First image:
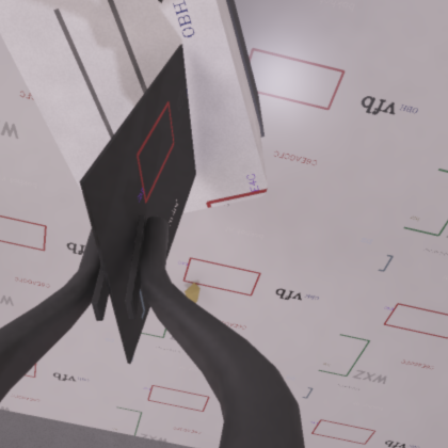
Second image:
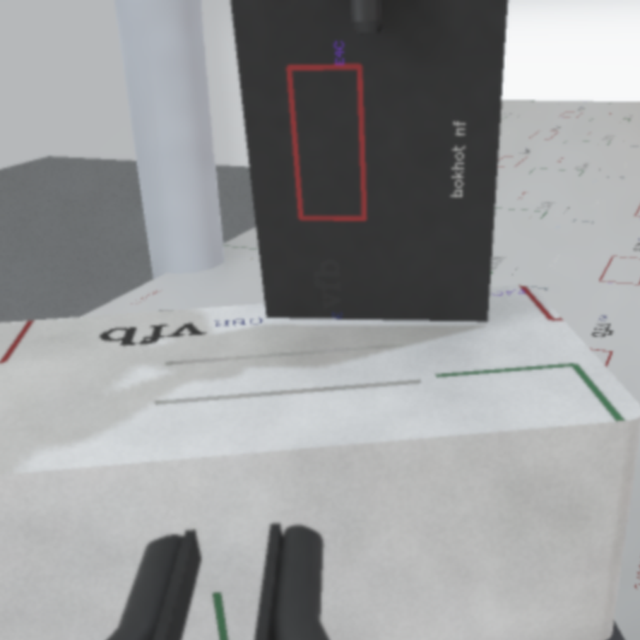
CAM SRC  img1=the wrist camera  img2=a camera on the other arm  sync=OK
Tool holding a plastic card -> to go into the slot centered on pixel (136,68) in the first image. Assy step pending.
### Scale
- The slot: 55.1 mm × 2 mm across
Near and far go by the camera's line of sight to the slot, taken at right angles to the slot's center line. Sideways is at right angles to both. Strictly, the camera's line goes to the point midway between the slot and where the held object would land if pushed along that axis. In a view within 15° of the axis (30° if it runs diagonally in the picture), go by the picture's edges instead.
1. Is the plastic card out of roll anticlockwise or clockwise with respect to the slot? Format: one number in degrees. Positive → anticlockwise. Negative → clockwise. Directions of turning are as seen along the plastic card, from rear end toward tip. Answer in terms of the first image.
-12

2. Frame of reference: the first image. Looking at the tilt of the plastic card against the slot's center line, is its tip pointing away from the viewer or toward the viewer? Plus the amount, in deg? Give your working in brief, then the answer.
Tip at x=189, y=114
50 mm back along its center line: x=153, y=190
If it were straight, that would be at x=174, y=187
The difference has a component of 9.9 px away from the viewer
At about 2.93 px/mm, that's 9.9 / 2.93 = 3.4 mm
Its rear end leans asin(3.4 / 50) = 4° that way, so its tip points toward the viewer
So: Toward, 4°

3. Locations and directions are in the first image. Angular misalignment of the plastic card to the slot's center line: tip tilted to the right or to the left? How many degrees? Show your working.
Tip at x=189, y=114
50 mm back along its center line: x=153, y=190
If it were straight, that would be at x=174, y=187
The difference has a component of 18.7 px to the left
At about 3.53 px/mm, that's 18.7 / 3.53 = 5.3 mm
Its rear end leans asin(5.3 / 50) = 6° that way, so its tip points to the right
So: Right, 6°

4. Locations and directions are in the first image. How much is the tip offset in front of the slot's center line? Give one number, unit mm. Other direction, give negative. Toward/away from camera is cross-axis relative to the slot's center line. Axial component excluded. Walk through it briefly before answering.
The first image: tip at x=189, y=114, slot at x=136, y=68
The second image: tip at x=375, y=319, slot at x=286, y=354
Let g be the gap along the axis, d the offset away from the first image's camera, and s the offset to the right in the first image
s ≈ 24.0 mm
In the first image it looks 4.7 mm out along the axis: 0.37 g + 0.91 d - 0.18 s = 4.7
In the second image it looks 6.6 mm out along the axis: 0.92 g - 0.25 d + 0.32 s = 6.6
Solving: g = 1.4 mm, d = 9.4 mm
So: -9.4

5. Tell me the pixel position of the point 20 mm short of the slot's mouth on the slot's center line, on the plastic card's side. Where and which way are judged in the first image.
x=125, y=88

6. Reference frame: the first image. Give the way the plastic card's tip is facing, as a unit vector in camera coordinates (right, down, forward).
[0.19, -0.51, 0.84]

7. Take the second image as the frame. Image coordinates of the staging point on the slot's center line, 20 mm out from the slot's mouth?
x=279, y=269

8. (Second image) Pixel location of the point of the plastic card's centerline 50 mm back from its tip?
x=370, y=107

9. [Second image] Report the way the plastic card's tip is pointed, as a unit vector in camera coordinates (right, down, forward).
[0.04, 0.82, 0.57]

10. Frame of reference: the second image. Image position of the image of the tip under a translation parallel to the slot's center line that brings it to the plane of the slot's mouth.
x=375, y=325

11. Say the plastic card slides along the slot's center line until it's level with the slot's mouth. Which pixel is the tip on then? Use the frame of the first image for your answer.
x=189, y=112
